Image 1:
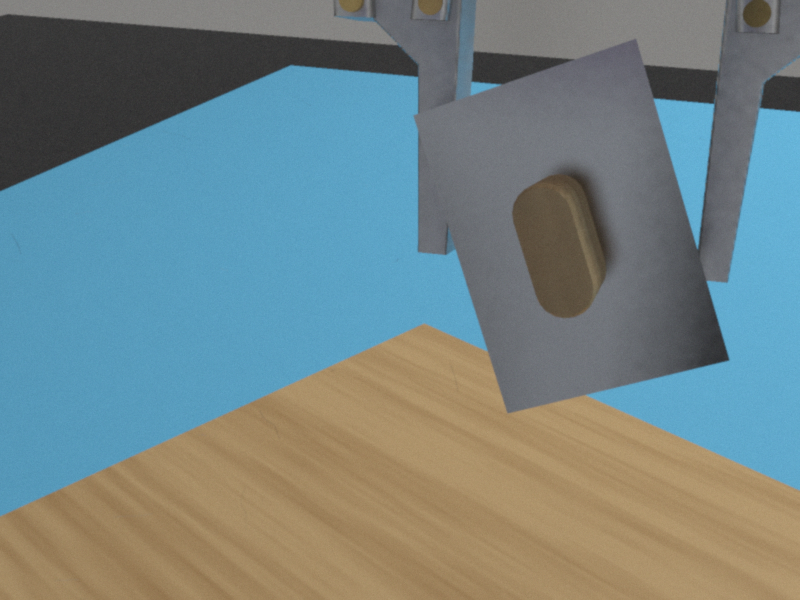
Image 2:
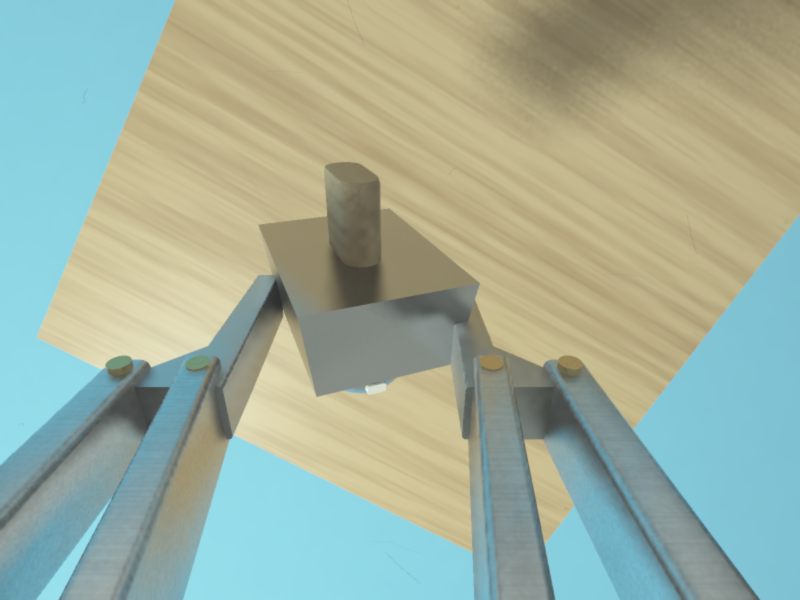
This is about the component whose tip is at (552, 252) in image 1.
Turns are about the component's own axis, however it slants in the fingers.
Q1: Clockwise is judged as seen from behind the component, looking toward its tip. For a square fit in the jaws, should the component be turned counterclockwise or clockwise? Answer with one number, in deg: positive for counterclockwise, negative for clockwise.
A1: 21.6

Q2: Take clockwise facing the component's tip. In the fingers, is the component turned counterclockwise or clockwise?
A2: Counterclockwise

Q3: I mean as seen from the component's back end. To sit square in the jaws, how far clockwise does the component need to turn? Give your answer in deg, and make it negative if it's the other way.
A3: -21.6
